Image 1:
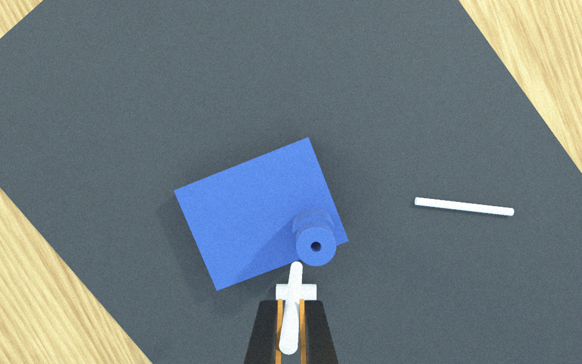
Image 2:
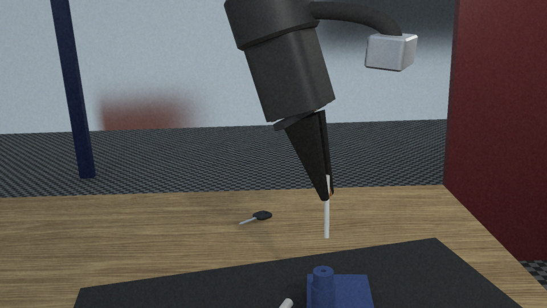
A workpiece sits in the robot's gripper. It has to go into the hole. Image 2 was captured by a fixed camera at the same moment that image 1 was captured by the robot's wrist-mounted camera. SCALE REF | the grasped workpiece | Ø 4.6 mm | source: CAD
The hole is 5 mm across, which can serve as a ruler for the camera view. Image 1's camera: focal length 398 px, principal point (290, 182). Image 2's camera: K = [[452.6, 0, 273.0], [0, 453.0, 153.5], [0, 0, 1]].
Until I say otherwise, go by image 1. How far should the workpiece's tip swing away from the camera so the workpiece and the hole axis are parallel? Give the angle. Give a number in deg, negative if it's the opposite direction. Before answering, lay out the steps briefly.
If it were straight, the workpiece would be seen about 19° from end-on
It's seen about 19° from end-on
Its back end leans 19 - 19 = 0°
So: 0
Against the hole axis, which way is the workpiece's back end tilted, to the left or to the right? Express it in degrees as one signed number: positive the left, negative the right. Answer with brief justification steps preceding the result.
Tip at (296, 267)
50 mm back along its center line: (290, 327)
If it were straight, that would be at (295, 328)
The difference has a component of 5.2 px to the left
At about 3.68 px/mm, that's 5.2 / 3.68 = 1.4 mm
Its back end leans asin(1.4 / 50) = 2° that way, so its tip points to the right
So: 2
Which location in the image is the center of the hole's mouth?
(316, 247)
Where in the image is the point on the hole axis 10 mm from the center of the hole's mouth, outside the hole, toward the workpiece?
(316, 253)
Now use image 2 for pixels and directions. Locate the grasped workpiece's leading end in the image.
(326, 237)
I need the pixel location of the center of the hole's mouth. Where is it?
(323, 270)
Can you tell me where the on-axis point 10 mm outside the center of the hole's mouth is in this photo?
(323, 261)
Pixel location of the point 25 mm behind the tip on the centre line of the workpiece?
(326, 212)
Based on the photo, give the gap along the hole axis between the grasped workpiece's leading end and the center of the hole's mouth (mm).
29.5 mm
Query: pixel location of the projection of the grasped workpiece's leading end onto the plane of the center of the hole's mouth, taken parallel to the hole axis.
(326, 266)
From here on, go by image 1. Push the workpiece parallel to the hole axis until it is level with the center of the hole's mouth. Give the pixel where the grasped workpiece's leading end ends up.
(297, 246)
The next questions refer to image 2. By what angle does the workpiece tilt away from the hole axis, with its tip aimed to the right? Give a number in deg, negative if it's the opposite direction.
-1
